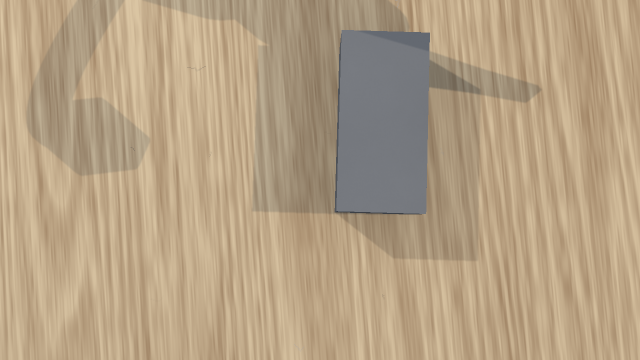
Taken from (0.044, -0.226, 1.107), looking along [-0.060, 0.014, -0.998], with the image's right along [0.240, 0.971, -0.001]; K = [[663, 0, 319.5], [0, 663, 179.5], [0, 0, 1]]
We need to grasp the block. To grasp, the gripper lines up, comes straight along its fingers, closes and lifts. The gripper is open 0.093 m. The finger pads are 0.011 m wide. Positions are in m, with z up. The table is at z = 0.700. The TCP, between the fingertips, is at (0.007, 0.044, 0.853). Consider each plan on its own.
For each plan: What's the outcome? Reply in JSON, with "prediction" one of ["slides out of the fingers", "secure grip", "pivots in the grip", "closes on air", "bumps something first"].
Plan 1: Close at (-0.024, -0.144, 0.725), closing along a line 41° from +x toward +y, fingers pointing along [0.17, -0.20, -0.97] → {"prediction": "slides out of the fingers"}
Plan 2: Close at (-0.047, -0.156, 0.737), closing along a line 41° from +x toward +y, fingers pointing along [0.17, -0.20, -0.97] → {"prediction": "slides out of the fingers"}
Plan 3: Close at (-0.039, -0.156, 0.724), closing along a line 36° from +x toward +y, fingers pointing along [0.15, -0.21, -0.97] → {"prediction": "slides out of the fingers"}
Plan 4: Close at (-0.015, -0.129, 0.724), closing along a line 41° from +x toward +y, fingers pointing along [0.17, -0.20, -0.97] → {"prediction": "bumps something first"}
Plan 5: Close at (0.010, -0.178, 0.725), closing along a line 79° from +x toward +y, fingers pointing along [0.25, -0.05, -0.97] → {"prediction": "secure grip"}
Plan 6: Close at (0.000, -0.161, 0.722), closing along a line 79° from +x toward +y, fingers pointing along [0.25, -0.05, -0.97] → {"prediction": "secure grip"}
